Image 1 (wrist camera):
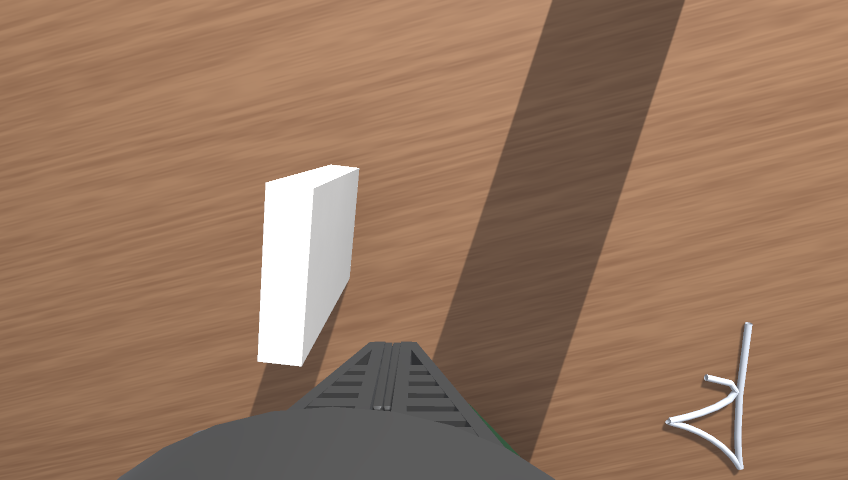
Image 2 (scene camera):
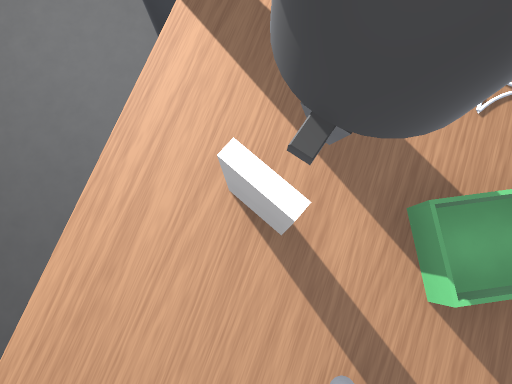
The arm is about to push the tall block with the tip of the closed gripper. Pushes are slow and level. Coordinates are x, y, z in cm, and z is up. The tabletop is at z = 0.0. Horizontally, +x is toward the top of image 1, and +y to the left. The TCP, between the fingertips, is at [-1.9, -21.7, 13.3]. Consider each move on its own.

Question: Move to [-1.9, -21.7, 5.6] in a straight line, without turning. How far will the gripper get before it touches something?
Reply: All the way

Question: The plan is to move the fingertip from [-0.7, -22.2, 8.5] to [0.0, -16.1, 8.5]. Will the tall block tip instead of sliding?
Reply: Yes.
